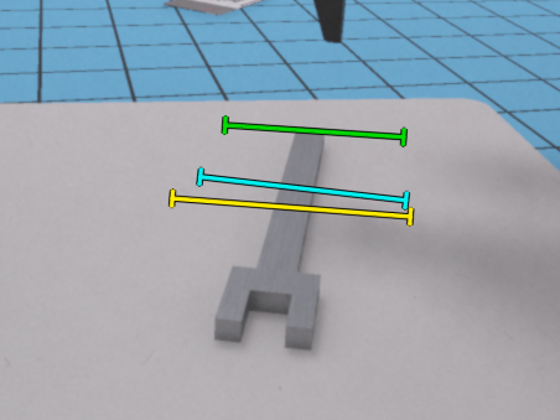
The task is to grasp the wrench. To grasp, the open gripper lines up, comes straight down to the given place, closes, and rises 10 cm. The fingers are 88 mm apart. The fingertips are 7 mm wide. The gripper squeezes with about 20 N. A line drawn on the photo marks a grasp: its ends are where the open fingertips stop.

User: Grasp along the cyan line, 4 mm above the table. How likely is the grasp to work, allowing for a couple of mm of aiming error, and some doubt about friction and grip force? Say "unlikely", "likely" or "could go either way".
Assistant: likely
